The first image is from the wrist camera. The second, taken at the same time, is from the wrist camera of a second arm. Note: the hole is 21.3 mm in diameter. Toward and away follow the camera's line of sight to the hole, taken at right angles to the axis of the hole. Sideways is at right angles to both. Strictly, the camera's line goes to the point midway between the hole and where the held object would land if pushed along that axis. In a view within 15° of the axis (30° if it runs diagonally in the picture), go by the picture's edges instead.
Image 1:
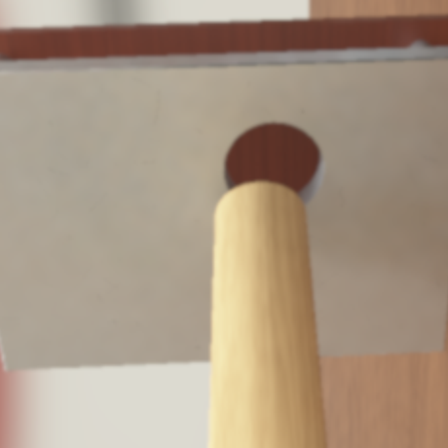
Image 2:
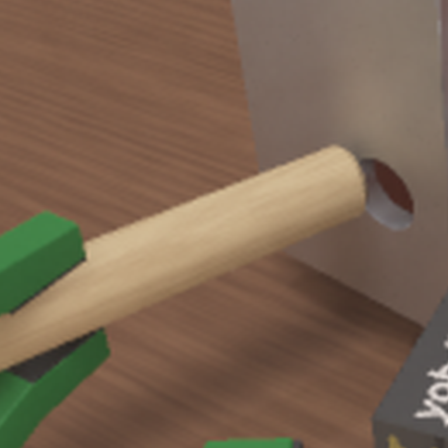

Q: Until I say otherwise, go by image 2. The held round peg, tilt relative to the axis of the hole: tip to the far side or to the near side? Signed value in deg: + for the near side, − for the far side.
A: +11
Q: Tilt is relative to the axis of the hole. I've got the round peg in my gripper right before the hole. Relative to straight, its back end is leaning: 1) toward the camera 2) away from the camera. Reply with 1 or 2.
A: 2
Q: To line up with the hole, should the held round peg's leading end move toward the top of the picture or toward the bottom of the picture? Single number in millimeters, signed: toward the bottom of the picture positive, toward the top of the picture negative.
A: +8.0
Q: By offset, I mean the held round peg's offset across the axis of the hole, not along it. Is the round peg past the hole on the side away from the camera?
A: Yes
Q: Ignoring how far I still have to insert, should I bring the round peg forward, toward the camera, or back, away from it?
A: I should bring it forward.
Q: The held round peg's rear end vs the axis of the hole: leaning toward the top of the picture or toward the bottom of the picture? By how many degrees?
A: up, 12°
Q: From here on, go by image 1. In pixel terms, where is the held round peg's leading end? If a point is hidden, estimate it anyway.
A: [260, 210]
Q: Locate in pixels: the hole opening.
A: [274, 170]
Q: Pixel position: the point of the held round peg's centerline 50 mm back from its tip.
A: [266, 410]
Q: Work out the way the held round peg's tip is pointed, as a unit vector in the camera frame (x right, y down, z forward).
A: [-0.03, -0.72, 0.69]
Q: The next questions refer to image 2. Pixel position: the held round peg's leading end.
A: [352, 177]
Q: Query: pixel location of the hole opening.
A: [383, 193]
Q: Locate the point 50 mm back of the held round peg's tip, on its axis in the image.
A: [169, 253]
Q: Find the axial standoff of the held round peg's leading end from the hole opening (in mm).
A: 2.3 mm
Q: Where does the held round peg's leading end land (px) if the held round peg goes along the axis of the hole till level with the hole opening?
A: [358, 173]
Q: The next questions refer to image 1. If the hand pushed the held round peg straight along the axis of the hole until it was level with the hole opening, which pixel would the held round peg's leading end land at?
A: [260, 205]
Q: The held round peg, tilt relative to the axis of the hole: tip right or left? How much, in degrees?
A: right, 2°
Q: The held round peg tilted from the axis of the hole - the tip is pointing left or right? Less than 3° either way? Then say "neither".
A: neither
